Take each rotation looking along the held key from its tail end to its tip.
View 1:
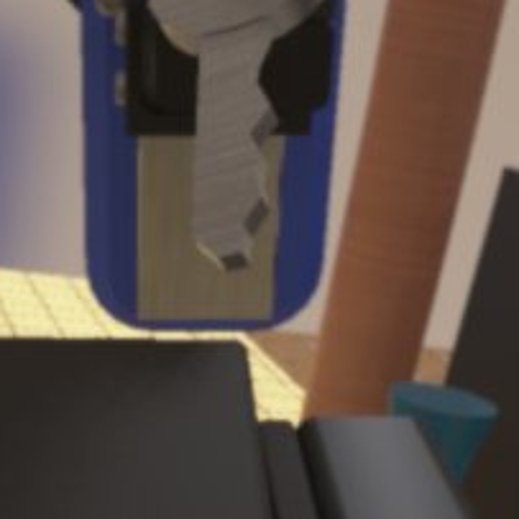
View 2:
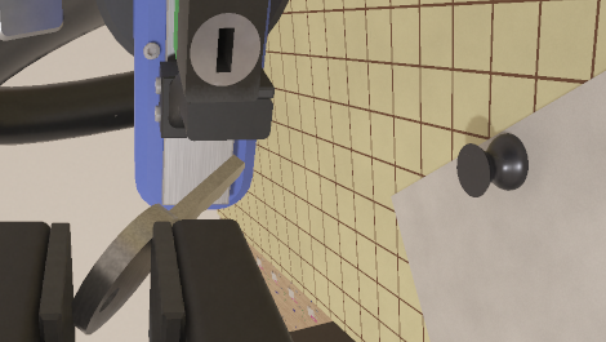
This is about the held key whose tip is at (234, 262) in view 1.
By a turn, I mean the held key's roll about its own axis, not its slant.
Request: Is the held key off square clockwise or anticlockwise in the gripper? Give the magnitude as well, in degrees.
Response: clockwise, 24°
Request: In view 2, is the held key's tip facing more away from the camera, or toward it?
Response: away
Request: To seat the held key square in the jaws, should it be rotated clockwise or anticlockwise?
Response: anticlockwise
